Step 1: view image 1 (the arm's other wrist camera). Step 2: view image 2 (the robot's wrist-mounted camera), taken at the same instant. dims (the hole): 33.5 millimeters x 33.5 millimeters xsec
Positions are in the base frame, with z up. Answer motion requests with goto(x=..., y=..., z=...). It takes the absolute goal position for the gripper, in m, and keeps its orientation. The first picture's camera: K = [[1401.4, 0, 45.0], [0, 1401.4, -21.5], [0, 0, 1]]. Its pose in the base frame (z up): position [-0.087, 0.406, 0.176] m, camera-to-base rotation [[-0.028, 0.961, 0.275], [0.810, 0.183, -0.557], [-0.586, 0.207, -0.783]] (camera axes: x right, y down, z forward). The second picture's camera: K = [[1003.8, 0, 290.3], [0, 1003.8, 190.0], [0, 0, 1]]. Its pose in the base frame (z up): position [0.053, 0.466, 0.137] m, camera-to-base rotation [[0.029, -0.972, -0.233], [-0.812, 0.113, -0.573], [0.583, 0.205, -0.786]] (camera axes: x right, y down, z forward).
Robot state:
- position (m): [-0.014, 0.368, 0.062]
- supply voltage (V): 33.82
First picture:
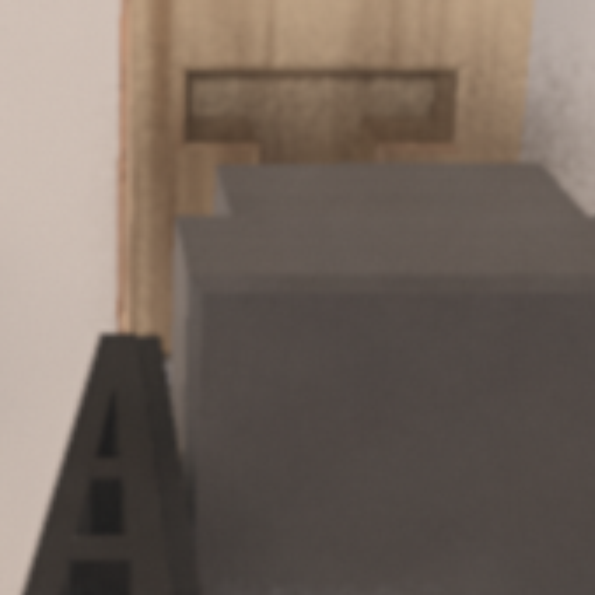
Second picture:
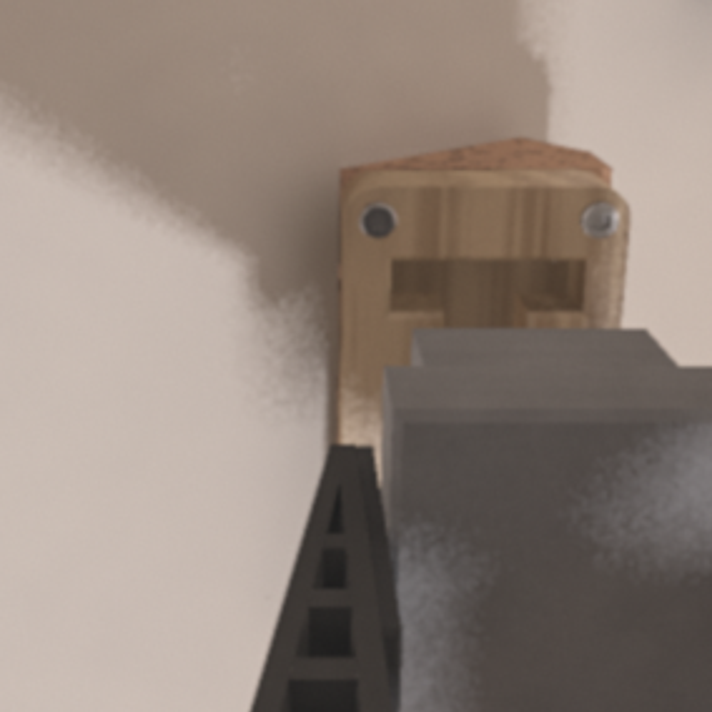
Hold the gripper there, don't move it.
goto(x=-0.014, y=0.368, z=0.062)
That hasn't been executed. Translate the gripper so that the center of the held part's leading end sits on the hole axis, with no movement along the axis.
goto(x=-0.014, y=0.368, z=0.062)
